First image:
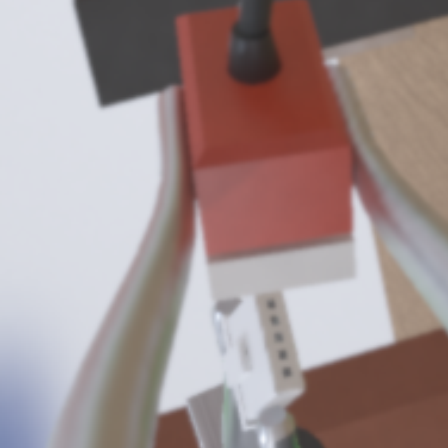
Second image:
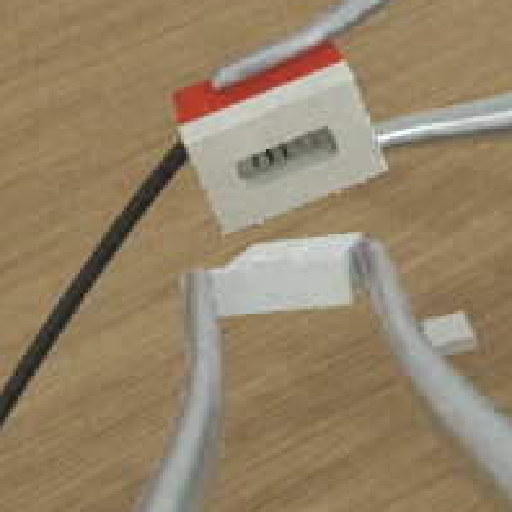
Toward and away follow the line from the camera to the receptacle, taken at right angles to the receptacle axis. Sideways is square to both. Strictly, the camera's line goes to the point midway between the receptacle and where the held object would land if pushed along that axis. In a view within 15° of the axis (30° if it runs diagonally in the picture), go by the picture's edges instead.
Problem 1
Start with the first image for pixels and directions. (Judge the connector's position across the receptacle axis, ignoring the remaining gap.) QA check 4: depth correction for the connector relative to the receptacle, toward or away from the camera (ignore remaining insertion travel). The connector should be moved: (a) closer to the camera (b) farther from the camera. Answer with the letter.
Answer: a

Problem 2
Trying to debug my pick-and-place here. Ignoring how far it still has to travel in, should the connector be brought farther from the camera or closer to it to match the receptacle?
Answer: Closer

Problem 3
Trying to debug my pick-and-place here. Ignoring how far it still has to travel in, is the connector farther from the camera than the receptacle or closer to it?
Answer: Farther

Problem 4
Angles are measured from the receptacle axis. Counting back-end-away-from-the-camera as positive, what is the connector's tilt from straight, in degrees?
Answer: 19 degrees

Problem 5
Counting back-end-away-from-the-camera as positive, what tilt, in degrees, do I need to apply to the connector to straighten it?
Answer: -19 degrees

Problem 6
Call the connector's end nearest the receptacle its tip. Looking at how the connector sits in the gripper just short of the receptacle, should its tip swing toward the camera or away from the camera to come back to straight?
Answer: Its tip should swing 19° away from the camera.

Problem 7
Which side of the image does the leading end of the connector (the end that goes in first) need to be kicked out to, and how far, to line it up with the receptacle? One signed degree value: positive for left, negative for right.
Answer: 22°

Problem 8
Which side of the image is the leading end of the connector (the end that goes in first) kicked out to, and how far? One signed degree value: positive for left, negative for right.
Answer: -22°
